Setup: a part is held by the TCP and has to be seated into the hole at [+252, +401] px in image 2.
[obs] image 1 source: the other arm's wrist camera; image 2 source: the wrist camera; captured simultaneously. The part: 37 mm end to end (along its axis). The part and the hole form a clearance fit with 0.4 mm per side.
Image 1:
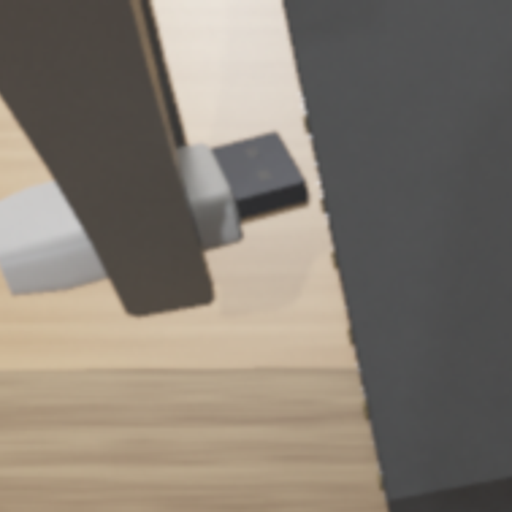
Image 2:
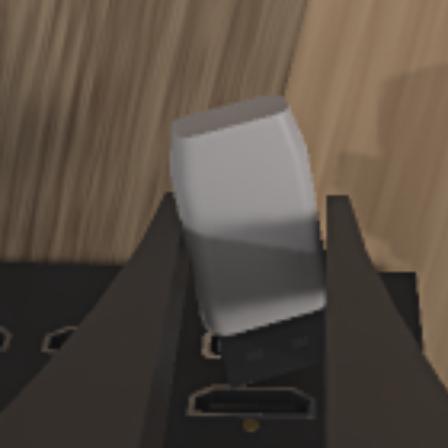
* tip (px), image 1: (296, 171)
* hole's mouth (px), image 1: (314, 158)
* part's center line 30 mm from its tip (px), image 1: (54, 236)
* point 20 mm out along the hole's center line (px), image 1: (146, 186)
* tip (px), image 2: (278, 366)
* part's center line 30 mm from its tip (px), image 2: (239, 165)
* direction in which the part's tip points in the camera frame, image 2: [0.15, 0.88, 0.44]
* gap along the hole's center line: 2.5 mm
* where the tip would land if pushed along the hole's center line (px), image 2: (278, 381)
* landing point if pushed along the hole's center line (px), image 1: (316, 168)
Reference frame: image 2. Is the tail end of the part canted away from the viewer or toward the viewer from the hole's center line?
toward
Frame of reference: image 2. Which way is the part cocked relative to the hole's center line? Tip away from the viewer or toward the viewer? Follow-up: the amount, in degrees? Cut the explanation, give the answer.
away, 2°
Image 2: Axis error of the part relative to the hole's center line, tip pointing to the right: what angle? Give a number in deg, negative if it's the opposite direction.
+9
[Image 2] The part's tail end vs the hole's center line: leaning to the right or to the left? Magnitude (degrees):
left, 9°
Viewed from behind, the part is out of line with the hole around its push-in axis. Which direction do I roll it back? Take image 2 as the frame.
Clockwise
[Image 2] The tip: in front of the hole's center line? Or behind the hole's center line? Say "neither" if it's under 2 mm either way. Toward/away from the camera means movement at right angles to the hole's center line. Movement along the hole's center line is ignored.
behind
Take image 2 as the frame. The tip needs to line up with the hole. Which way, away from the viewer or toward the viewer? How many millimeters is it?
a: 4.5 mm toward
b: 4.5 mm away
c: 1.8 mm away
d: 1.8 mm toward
a
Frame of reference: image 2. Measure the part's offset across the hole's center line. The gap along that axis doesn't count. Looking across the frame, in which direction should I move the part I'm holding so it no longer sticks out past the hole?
To the left.
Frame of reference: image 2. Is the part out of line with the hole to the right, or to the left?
right
